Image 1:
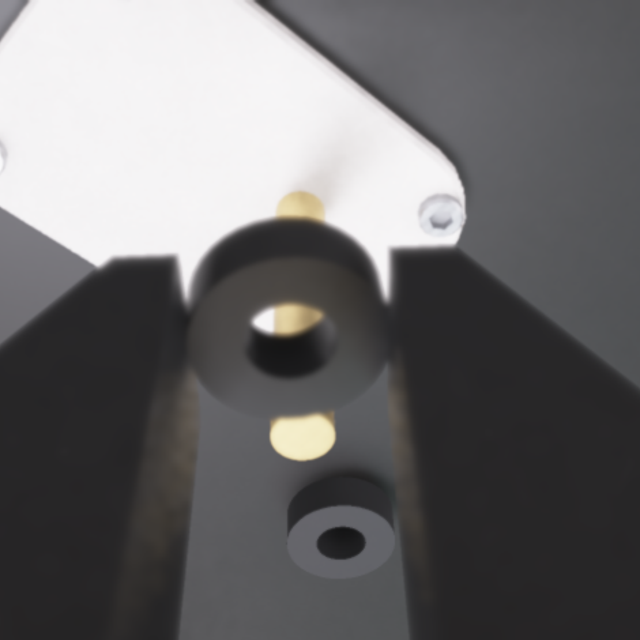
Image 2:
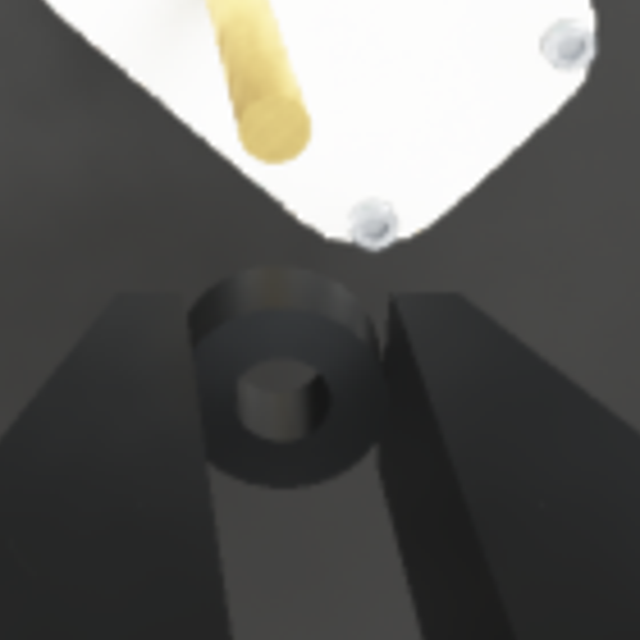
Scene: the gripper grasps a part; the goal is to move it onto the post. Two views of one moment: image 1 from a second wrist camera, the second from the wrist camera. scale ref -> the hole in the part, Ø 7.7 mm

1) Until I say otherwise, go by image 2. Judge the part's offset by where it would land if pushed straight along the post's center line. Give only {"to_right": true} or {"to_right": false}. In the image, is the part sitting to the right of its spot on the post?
{"to_right": false}
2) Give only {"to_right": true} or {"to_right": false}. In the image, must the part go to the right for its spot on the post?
{"to_right": true}
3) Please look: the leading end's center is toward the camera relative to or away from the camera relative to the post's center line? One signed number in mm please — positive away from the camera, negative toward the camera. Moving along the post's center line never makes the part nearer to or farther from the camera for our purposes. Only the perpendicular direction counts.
18.6
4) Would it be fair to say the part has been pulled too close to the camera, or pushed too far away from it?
pushed
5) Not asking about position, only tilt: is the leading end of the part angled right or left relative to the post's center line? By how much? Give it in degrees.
4 degrees right
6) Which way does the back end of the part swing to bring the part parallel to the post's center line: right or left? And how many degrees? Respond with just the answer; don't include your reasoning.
4 degrees right
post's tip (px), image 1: (302, 436)
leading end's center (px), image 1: (285, 297)
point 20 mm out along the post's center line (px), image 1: (304, 596)
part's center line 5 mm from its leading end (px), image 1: (290, 332)
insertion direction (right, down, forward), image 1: [-0.07, -0.64, 0.77]
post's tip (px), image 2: (275, 130)
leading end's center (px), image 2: (277, 353)
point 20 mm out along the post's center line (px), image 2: (312, 257)
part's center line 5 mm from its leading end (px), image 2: (281, 389)
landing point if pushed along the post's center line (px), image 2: (273, 333)
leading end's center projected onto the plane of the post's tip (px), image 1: (286, 278)
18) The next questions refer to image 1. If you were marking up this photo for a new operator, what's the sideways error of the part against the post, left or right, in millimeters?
Left, 1.5 mm
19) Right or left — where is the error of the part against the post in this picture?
Left
